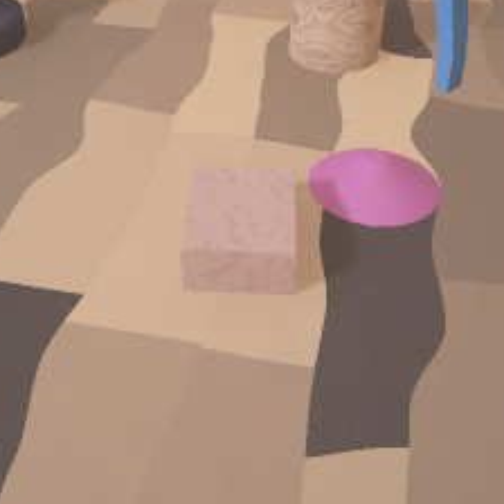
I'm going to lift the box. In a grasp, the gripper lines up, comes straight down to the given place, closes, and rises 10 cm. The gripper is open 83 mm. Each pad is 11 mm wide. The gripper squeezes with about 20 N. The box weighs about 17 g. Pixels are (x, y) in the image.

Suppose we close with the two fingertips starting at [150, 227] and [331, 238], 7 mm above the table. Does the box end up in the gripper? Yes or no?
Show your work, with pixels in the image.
Way in: clear.
The fingers overlap it by 16 mm from their tips.
Width at the pads: 47 mm
Once gripped, the pads press on it head-on.
Weight: about 17 g
Center of mass: [241, 227], 2 mm horizontally from the middle of where it's gripped
The pads can hold that.
Answer: Yes
